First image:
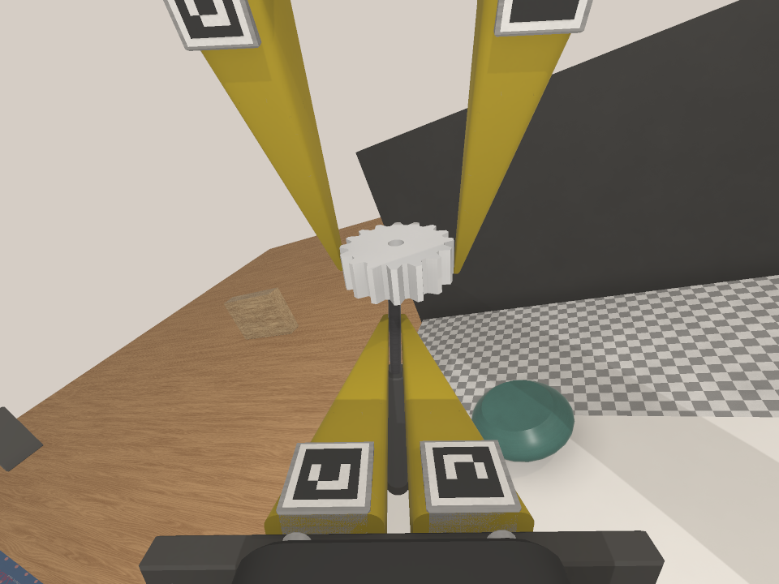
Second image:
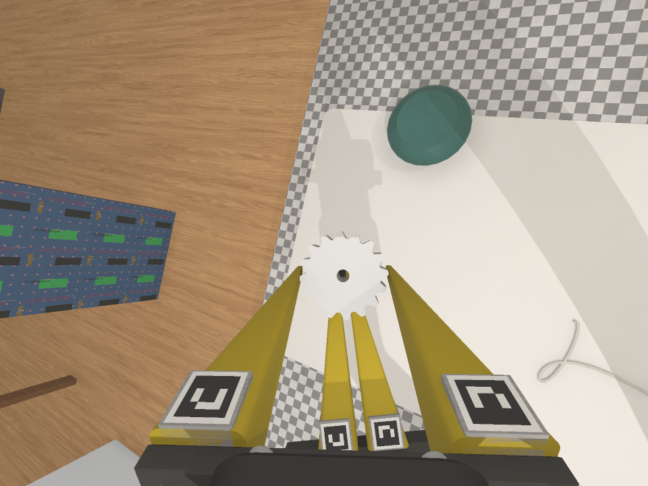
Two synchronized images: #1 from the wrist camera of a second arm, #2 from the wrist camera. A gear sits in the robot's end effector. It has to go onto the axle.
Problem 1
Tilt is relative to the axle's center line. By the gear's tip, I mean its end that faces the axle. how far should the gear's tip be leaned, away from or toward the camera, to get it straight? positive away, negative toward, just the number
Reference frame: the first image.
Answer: -5°

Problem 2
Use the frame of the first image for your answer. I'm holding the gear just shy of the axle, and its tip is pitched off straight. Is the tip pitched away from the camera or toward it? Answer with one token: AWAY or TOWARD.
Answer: AWAY

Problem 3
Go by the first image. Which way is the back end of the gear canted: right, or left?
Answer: It's canted left.

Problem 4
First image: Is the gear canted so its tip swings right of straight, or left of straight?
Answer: Right

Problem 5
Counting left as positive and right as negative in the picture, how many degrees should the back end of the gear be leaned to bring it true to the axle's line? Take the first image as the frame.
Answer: -4°

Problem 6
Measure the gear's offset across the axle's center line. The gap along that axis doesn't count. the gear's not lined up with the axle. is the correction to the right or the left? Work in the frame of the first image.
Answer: to the left
